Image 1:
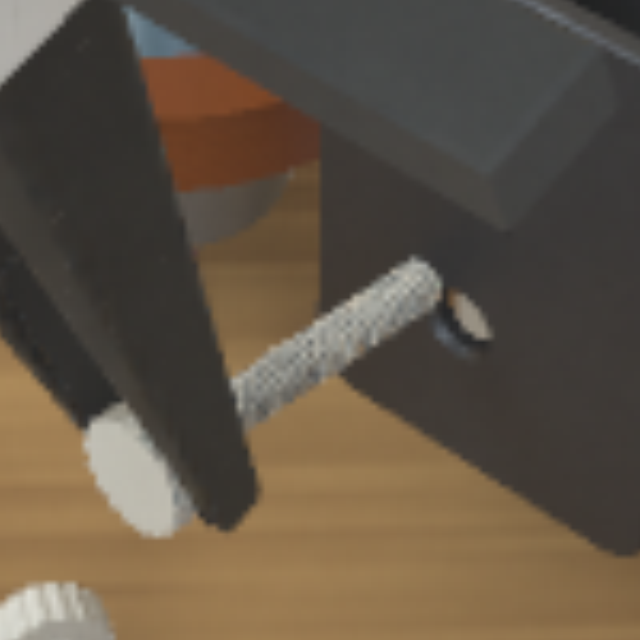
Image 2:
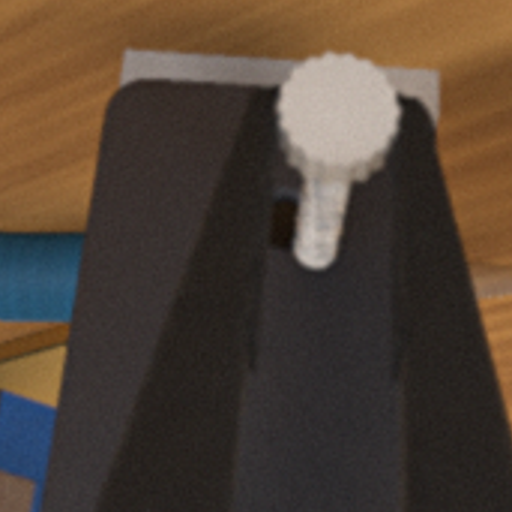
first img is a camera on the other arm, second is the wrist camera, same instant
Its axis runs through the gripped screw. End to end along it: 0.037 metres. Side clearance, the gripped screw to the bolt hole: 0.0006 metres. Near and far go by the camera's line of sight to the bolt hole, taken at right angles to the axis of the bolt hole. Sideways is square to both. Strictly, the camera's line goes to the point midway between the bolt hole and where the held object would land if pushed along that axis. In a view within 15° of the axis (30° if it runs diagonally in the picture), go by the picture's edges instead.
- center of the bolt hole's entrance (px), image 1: [458, 324]
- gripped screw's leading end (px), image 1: [424, 281]
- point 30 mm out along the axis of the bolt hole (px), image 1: [233, 490]
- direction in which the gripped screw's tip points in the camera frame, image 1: [0.69, -0.46, 0.57]
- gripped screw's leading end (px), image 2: [315, 247]
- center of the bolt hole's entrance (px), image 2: [285, 218]
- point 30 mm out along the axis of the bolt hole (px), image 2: [288, 105]
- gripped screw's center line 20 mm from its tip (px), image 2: [327, 178]
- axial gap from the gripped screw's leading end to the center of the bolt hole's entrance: 0.7 mm
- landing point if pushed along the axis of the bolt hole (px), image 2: [315, 249]
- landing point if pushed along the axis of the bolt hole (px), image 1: [429, 278]
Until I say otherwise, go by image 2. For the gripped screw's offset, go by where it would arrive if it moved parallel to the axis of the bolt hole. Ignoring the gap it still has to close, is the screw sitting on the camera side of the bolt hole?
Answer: Yes
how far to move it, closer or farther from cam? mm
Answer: farther, 3.6 mm
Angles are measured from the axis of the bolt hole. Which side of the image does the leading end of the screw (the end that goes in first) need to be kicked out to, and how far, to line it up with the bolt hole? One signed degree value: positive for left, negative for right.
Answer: -2°
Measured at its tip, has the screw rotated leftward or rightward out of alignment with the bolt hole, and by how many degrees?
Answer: Leftward, 2°
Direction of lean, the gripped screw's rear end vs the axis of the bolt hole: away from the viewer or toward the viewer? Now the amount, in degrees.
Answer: 0 degrees
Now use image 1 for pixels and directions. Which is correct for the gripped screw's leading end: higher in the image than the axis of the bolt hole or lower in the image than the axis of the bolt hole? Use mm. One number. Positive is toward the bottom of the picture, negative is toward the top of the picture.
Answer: -5.1
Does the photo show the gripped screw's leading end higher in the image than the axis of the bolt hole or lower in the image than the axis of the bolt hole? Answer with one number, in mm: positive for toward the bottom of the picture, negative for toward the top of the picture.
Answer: -5.1
